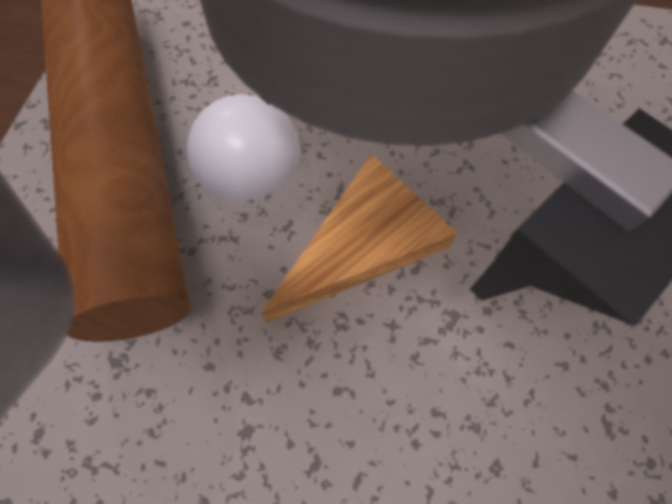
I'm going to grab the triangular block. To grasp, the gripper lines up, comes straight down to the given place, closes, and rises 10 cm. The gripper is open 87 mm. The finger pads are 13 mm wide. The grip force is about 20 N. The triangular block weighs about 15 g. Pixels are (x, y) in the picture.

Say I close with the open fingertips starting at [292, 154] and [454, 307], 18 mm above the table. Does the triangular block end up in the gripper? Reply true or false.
false
